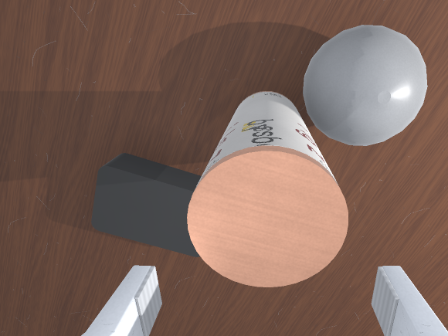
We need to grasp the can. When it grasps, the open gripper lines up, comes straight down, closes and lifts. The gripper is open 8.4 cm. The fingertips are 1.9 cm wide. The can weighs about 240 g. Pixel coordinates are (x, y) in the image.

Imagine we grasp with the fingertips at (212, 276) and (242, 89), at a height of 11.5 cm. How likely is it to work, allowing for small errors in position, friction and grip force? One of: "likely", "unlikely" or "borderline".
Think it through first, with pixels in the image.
Way in: clear.
The fingers overlap it by 1.9 cm from their tips.
Width at the pads: 5.0 cm
Once gripped, the pads press on it about 20° from head-on.
Weight: about 240 g
Center of mass: (266, 154), 1.7 cm horizontally from the middle of where it's gripped
The pads can hold that.
Answer: likely
